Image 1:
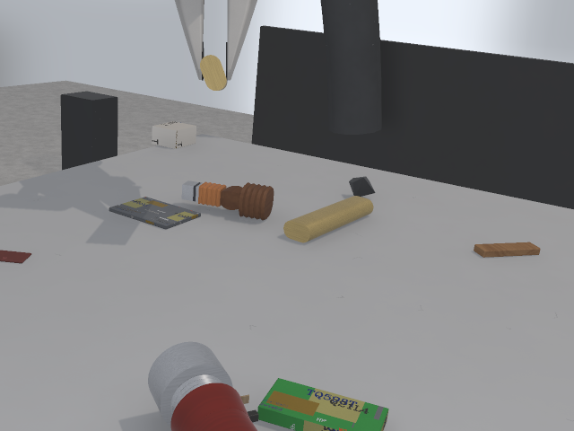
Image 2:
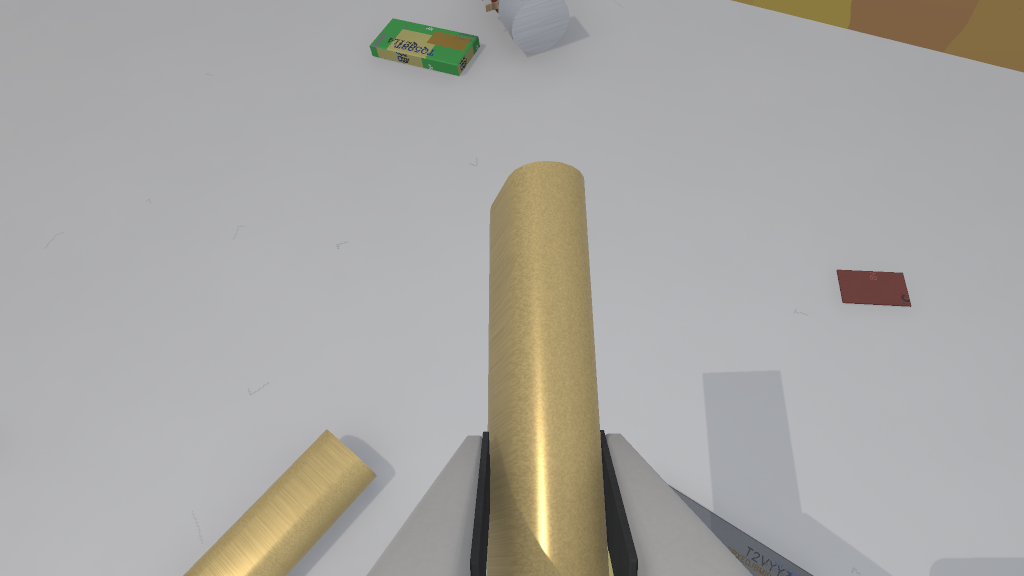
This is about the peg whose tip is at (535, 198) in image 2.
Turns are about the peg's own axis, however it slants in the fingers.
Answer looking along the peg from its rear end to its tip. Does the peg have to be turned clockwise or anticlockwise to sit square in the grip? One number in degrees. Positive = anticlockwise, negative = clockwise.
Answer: 20
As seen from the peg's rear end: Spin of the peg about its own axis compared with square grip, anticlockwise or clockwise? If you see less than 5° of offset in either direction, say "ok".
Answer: Clockwise
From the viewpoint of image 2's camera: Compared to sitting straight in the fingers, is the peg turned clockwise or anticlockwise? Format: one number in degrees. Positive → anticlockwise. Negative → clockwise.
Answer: -20
